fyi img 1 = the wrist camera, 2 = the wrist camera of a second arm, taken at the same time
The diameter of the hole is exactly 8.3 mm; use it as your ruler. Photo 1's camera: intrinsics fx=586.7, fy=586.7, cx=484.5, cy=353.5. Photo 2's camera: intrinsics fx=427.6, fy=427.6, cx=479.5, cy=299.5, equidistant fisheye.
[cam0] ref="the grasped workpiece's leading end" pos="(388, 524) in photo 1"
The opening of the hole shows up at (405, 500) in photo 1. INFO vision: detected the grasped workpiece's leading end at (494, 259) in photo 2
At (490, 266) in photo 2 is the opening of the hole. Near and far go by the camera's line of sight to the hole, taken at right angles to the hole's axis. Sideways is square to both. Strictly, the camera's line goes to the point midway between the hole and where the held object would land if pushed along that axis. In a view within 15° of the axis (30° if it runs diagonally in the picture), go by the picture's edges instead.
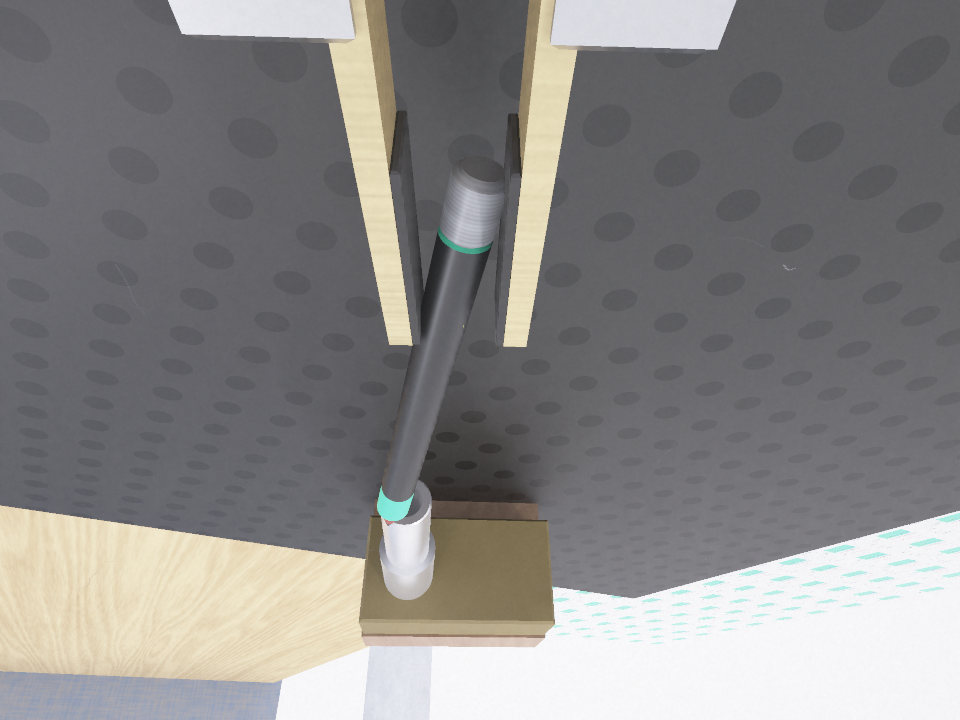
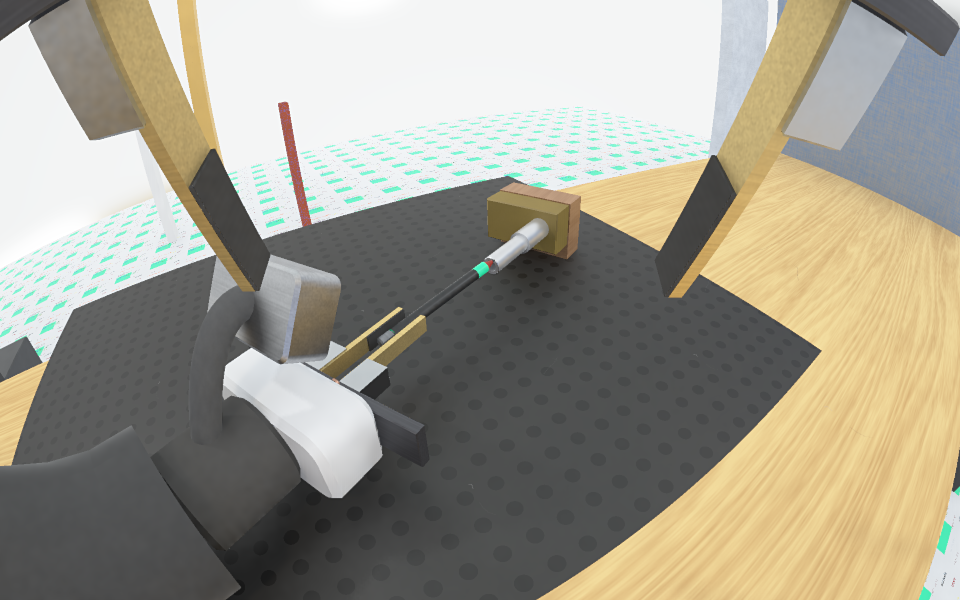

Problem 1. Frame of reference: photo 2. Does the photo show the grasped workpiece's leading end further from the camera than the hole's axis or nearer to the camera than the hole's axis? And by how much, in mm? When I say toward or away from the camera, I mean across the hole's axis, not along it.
nearer, 7.1 mm
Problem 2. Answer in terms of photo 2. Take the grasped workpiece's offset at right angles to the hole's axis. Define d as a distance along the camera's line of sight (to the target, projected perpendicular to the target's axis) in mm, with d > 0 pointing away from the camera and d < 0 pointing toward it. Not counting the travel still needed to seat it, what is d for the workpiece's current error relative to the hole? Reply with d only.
-7.1
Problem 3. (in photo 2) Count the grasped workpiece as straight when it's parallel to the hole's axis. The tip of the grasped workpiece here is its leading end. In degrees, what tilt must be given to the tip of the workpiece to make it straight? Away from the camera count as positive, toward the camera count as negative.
+10°
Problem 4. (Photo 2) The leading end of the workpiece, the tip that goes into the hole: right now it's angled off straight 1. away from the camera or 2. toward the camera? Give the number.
2
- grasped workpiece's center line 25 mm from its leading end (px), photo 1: (401, 473)
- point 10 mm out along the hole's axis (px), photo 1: (404, 485)
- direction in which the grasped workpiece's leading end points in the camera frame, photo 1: [-0.23, 0.63, 0.74]
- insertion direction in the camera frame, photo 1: [-0.10, 0.56, 0.82]
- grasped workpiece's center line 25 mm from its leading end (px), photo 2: (469, 278)
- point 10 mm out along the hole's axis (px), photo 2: (482, 272)
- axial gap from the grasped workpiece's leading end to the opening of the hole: 1.0 mm
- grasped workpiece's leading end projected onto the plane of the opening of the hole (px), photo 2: (495, 259)
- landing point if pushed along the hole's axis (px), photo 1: (388, 525)
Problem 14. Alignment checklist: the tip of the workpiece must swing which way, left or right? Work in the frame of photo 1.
right
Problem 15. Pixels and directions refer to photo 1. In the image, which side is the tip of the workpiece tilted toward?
Left
